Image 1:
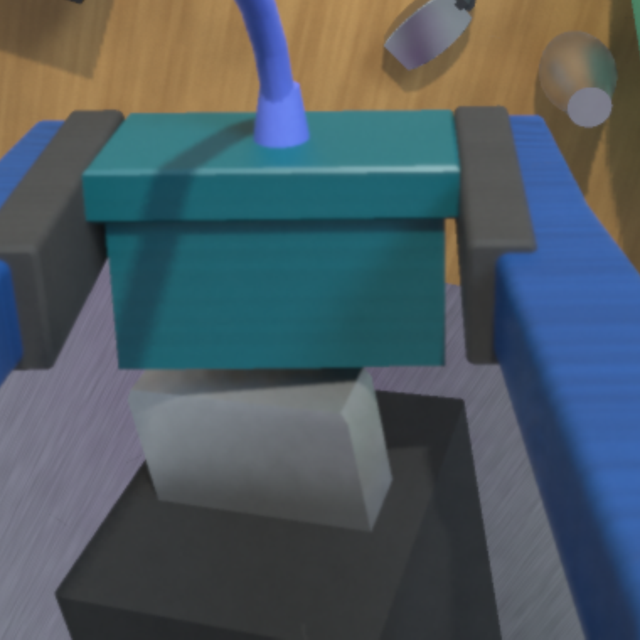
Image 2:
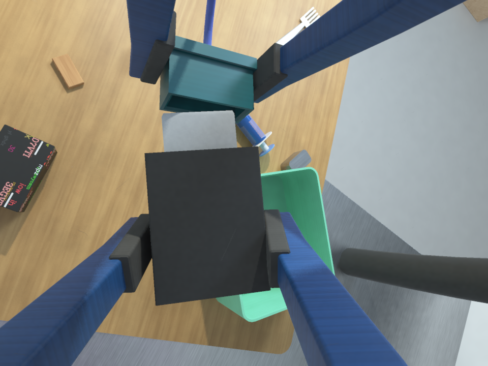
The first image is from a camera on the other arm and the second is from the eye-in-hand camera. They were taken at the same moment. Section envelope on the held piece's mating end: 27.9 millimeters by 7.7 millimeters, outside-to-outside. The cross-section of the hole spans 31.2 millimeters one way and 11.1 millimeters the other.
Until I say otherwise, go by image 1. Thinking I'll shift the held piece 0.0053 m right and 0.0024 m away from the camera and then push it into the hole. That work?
No. Swing the held piece's rear end 9 deg left and 7 deg towards the camera, pivoting on its leading end. Roll it 18 deg clockwise, as seen from its rear end. Then make that move, and guide it straight in.
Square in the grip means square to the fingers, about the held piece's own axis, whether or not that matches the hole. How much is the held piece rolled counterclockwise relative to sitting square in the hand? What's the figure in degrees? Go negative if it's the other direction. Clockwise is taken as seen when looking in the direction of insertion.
-9
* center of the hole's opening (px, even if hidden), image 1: (290, 330)
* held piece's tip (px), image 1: (246, 378)
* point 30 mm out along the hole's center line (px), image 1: (299, 546)
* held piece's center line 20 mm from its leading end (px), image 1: (279, 507)
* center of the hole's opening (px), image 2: (207, 109)
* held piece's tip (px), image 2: (198, 114)
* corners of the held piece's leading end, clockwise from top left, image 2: (163, 113), (232, 110), (230, 115), (164, 118)
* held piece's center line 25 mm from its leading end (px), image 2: (203, 176)
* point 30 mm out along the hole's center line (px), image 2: (207, 179)
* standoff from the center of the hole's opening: 0.0043 m
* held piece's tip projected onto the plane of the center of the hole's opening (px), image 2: (198, 104)
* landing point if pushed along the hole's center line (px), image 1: (244, 345)
